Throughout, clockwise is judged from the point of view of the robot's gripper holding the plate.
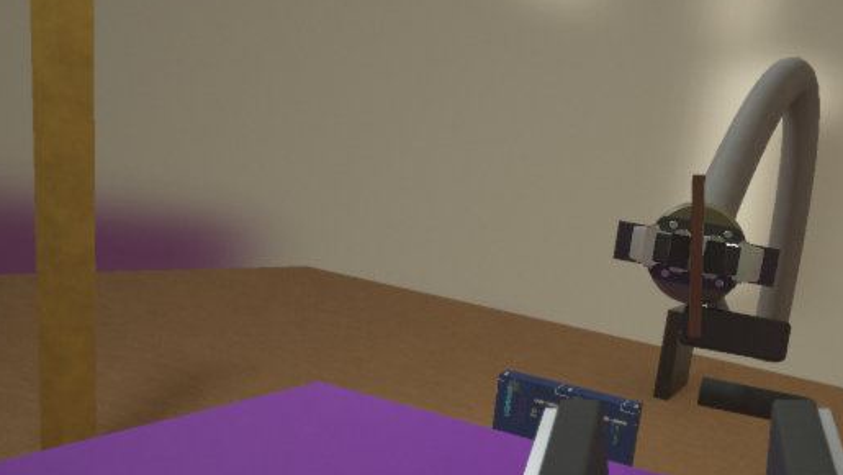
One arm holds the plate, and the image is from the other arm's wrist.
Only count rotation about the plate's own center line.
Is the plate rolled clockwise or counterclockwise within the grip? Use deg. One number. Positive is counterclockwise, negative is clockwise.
-9
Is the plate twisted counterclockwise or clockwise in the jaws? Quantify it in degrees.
clockwise, 9°
